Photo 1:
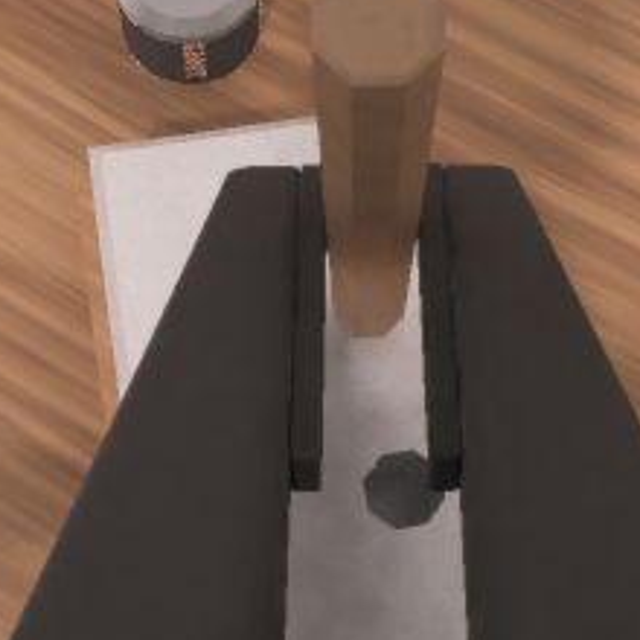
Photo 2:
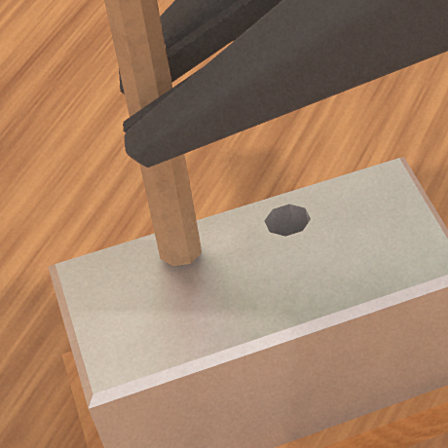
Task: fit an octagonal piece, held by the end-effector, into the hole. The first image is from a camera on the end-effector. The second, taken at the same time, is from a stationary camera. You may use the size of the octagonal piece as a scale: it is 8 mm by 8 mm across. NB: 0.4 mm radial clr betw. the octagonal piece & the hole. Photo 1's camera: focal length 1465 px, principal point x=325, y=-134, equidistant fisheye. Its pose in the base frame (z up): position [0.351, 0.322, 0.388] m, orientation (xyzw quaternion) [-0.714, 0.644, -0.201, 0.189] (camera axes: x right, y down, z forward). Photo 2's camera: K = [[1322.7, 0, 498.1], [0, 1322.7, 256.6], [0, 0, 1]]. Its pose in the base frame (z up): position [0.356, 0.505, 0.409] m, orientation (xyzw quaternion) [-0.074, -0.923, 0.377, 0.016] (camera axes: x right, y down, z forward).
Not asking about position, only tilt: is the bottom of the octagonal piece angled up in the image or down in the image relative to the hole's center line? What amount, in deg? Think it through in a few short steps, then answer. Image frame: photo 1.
Bottom at x=368, y=303
50 mm back along its center line: x=372, y=184
If it were straight, that would be at x=411, y=149
The difference has a component of 34.6 px down in the image
At about 11.28 px/mm, that's 34.6 / 11.28 = 3.1 mm
Its top leans asin(3.1 / 50) = 4° that way, so its bottom points up in the image
=> Up, 4°
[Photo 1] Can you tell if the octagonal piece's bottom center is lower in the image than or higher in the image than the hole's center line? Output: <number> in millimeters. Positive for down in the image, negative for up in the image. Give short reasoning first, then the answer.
Bottom at x=368, y=303, hole at x=404, y=489
Gap along the axis ≈ 0.5 mm
Pushed straight in, it lands at x=368, y=304
Its miss has a component of 185.0 px up in the image
Scale that way ≈ 8.54 px/mm
Offset = 185.0 / 8.54 = 21.7 mm
=> -21.7
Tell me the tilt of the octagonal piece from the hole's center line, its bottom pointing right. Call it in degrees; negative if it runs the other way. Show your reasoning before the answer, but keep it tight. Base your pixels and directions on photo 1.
Bottom at x=368, y=303
50 mm back along its center line: x=372, y=184
If it were straight, that would be at x=411, y=149
The difference has a component of 38.7 px left
At about 12.05 px/mm, that's 38.7 / 12.05 = 3.2 mm
Its top leans asin(3.2 / 50) = 4° that way, so its bottom points right
=> 4
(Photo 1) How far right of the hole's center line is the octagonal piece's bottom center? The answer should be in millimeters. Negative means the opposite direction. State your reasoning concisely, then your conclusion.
Bottom at x=368, y=303, hole at x=404, y=489
Gap along the axis ≈ 0.5 mm
Pushed straight in, it lands at x=368, y=304
Its miss has a component of 33.5 px left
Scale that way ≈ 8.87 px/mm
Offset = 33.5 / 8.87 = 3.8 mm
=> -3.8
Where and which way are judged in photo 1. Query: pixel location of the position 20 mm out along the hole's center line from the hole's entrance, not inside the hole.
x=423, y=462
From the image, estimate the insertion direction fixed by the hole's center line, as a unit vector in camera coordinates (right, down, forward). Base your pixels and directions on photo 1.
[-0.04, 0.53, 0.85]
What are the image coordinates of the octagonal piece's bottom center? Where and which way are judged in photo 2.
x=180, y=251
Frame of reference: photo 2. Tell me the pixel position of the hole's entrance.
x=287, y=220
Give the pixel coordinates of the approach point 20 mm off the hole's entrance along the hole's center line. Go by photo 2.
x=272, y=144
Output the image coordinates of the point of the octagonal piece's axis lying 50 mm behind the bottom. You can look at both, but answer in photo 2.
x=141, y=54
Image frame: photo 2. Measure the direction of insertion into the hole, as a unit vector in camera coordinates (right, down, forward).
[0.03, 0.70, 0.72]
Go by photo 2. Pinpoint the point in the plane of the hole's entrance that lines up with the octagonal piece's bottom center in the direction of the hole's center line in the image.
x=181, y=253
